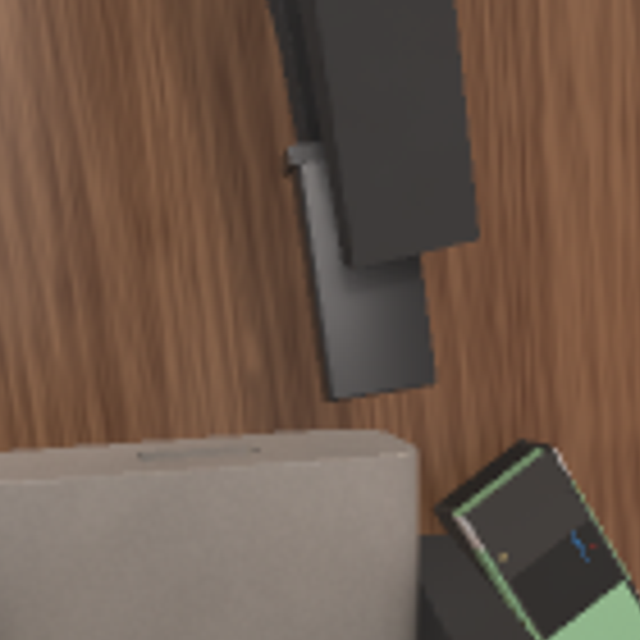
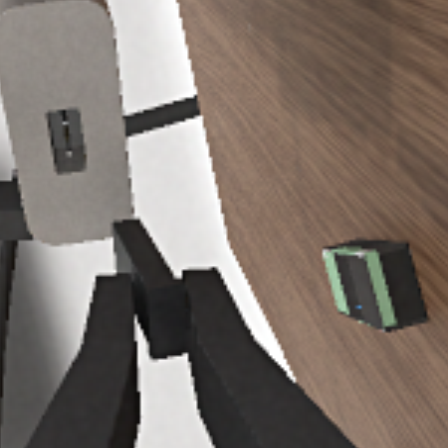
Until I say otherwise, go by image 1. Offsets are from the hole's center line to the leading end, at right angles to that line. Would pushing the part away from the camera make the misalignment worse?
Yes
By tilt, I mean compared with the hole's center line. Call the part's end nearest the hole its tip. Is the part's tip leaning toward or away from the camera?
It's leaning toward the camera.
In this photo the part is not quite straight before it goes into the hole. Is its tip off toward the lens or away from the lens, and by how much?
Toward the lens, 7°
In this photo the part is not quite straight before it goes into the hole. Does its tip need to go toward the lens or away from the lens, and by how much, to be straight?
Away from the lens, 7°
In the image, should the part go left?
Yes
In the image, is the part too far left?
No
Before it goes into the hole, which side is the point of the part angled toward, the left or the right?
It's angled toward the right.
